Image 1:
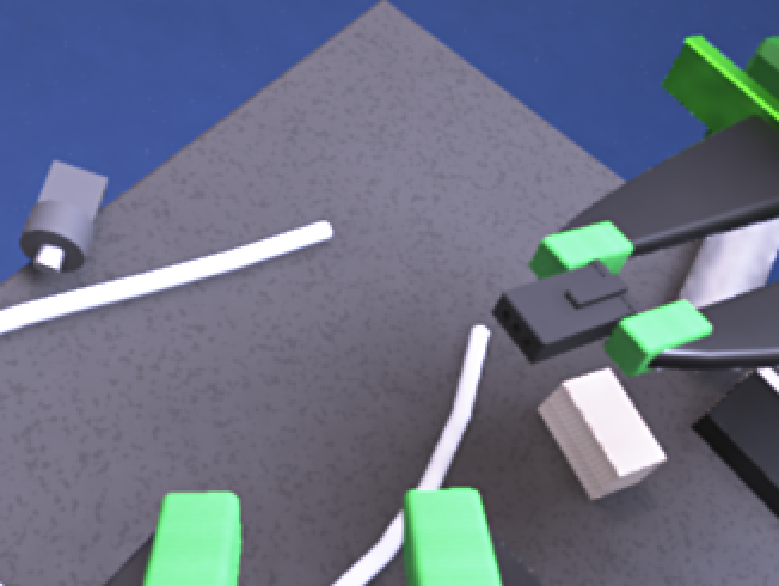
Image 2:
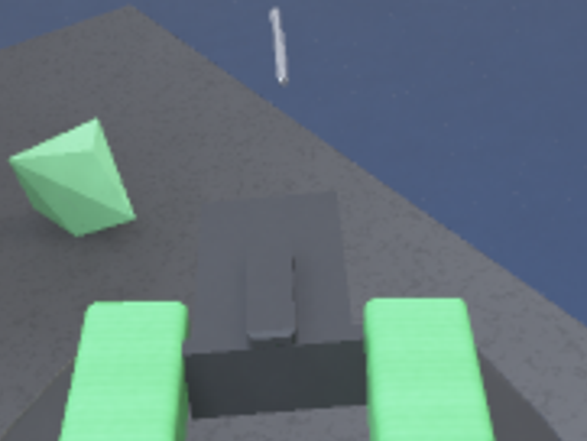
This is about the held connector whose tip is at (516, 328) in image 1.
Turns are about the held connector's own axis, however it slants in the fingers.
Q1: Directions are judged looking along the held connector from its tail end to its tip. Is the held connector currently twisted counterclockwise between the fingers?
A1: Yes
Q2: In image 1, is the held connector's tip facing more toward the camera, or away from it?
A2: Toward
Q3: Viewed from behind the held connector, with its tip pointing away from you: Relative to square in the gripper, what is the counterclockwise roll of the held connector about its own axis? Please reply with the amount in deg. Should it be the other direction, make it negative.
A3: 4
